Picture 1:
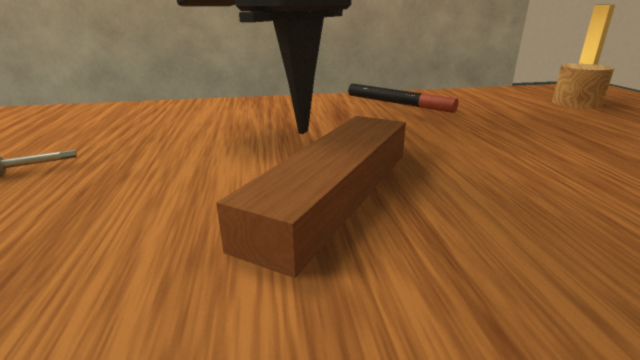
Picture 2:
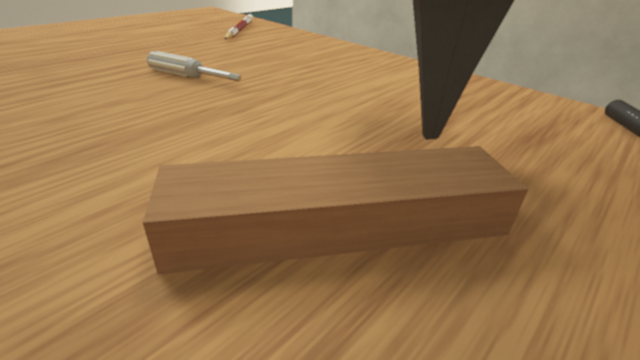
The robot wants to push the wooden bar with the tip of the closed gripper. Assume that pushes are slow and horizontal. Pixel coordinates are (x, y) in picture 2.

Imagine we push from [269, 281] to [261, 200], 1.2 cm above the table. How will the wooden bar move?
It slides, and turns clockwise by about 20° (seen from above).
